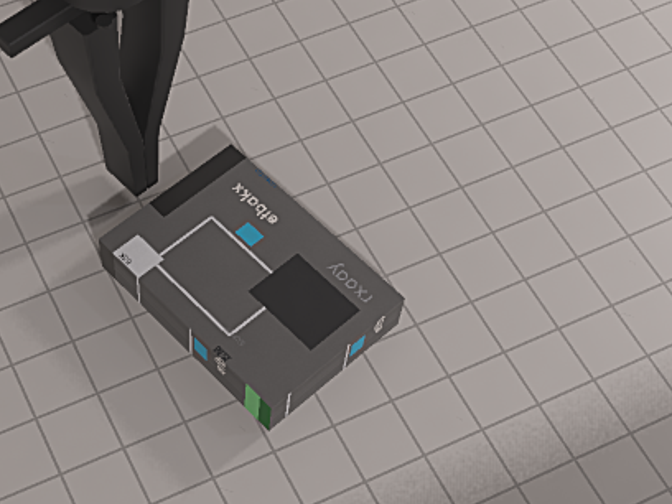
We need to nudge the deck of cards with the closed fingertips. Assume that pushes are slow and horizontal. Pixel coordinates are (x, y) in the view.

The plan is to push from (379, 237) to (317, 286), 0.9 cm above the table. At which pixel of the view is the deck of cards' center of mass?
(249, 281)

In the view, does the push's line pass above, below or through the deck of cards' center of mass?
Below it

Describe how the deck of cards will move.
It slides, and turns clockwise by about 10° (seen from above).
